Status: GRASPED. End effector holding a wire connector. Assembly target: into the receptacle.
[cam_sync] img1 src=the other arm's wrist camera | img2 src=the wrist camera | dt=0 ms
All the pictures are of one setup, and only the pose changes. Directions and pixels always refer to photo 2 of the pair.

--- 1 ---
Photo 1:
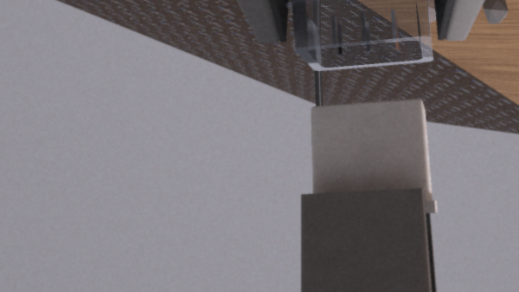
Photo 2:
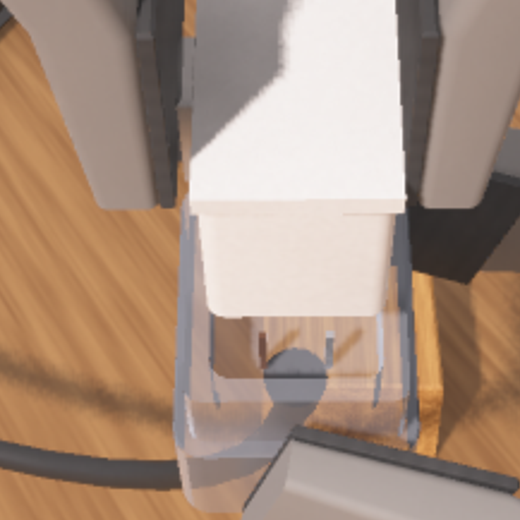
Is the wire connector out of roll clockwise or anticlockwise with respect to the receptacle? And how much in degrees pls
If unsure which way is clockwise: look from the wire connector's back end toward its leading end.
0.0°
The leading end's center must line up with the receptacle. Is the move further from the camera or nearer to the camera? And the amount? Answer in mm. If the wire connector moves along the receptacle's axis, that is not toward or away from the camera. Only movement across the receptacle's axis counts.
0.0 mm

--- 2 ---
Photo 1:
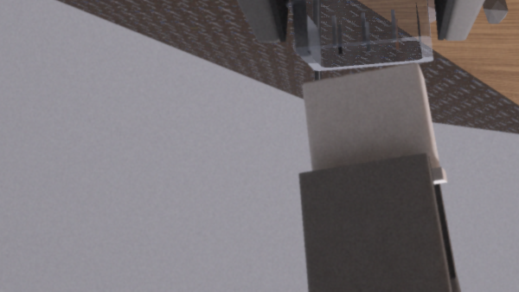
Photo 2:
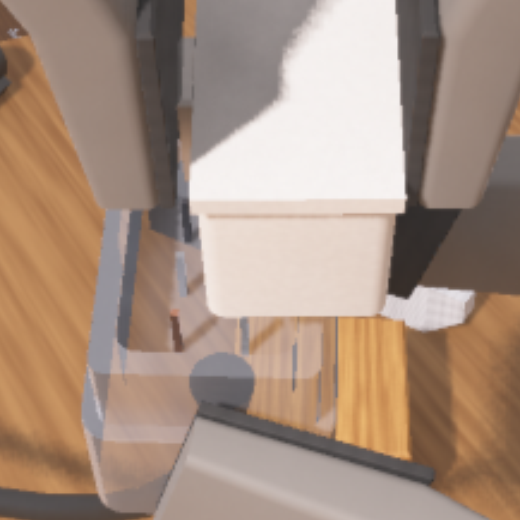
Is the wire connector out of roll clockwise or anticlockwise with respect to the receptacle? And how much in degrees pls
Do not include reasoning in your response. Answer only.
Anticlockwise, 2.0°
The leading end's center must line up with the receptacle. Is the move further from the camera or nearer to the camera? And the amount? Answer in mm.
Further, 0.9 mm
